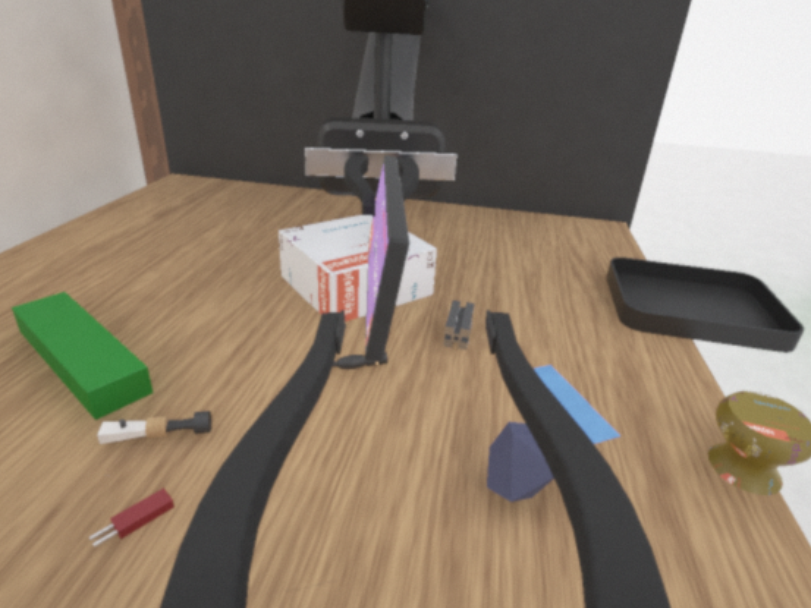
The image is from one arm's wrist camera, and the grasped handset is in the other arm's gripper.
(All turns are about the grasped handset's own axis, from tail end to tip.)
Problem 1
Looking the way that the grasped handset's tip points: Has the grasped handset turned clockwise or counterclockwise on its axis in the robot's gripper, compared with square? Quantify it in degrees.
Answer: 9° counterclockwise

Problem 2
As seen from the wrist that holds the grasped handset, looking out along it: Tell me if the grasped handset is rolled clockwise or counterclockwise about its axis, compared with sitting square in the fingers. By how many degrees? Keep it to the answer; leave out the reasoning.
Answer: 9° counterclockwise
